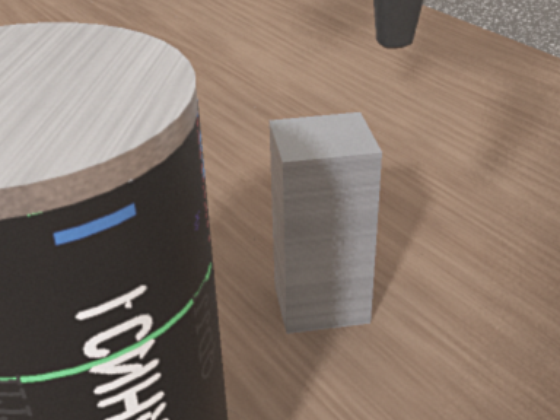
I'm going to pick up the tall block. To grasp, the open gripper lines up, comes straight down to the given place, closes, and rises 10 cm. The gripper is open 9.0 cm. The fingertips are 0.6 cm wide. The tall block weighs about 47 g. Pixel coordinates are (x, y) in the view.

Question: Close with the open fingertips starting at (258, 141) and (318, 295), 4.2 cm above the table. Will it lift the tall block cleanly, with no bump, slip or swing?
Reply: Yes.
